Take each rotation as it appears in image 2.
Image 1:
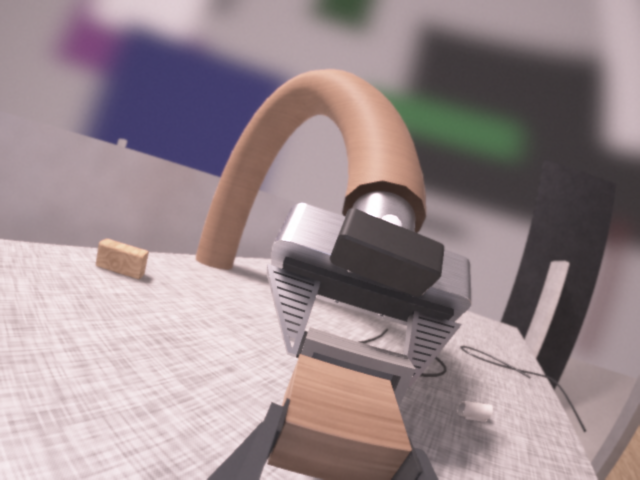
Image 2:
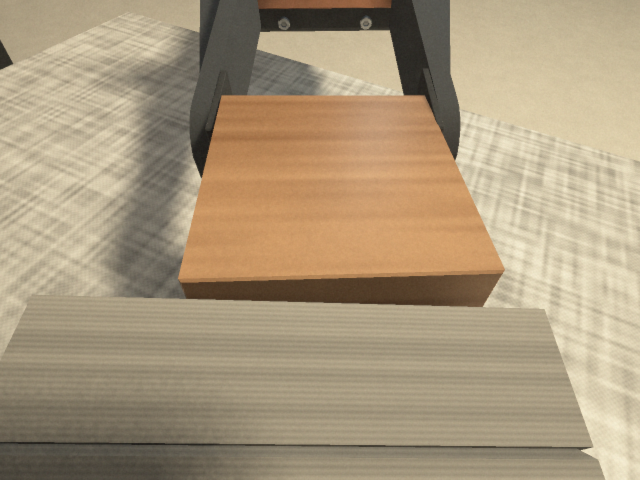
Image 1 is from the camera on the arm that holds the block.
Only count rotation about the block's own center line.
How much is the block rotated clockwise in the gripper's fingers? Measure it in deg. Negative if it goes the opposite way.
+2
